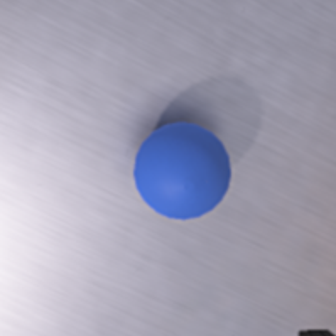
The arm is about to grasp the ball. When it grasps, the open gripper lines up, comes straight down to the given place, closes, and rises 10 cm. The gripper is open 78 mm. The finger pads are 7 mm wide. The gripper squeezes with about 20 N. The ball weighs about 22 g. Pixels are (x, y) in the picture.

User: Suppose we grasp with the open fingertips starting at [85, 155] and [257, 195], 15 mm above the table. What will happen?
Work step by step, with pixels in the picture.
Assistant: Way in: clear.
The fingers overlap it by 26 mm from their tips.
Width at the pads: 40 mm
Once gripped, the pads press on it about 10° from head-on.
Weight: about 22 g
Center of mass: [181, 170], 5 mm horizontally from the middle of where it's gripped
The pads can hold that.
Answer: It's held firmly, and lifts cleanly.
